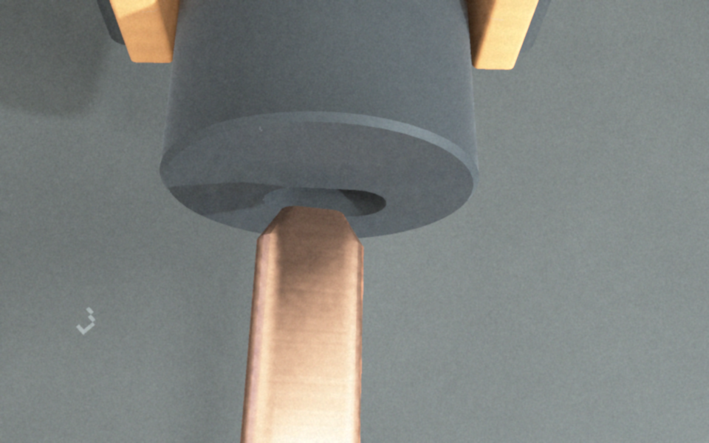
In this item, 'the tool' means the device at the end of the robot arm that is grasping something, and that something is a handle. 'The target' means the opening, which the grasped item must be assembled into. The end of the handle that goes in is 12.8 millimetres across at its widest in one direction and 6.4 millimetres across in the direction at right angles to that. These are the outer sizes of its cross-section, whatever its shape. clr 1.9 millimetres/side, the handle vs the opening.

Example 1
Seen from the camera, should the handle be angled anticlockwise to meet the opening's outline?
Yes

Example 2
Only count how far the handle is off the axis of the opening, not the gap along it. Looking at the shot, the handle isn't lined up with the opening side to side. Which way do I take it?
Right

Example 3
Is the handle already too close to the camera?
Yes

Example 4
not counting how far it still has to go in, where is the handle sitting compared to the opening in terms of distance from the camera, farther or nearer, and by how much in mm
nearer, 8 mm

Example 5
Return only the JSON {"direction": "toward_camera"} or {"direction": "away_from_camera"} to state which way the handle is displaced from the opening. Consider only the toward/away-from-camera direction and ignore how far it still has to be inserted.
{"direction": "toward_camera"}
